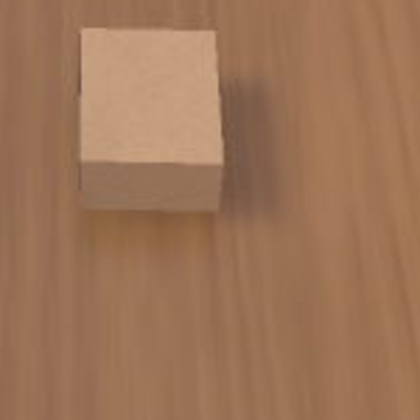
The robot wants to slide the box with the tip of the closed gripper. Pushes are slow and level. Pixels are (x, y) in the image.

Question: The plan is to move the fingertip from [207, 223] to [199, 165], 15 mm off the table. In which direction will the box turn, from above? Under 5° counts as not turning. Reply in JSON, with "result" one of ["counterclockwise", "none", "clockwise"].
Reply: {"result": "counterclockwise"}

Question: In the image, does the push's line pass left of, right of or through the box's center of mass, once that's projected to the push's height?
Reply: Right of it

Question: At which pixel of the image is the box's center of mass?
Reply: [148, 118]

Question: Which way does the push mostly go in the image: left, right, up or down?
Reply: up
